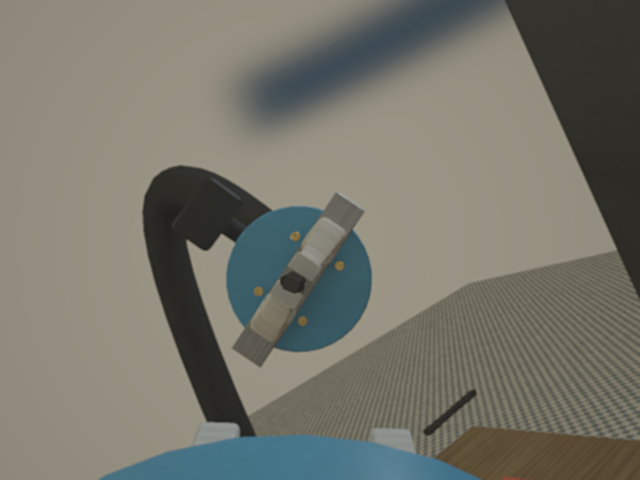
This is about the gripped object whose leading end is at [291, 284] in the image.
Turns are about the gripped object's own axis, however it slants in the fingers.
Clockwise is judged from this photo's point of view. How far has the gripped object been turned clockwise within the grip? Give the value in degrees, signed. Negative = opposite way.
-11.7
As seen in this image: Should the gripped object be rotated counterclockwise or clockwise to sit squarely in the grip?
Clockwise
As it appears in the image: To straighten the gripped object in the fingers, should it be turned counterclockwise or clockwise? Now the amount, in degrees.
Clockwise, 11.7°
